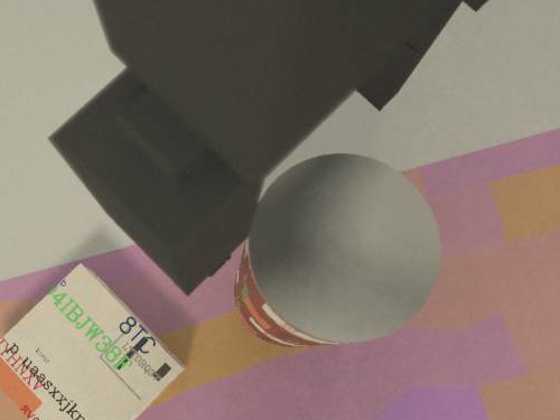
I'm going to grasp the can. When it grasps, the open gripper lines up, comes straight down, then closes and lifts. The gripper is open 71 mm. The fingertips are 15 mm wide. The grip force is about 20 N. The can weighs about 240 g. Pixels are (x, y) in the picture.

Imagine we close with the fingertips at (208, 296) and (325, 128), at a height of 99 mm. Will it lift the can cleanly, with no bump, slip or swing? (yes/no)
no
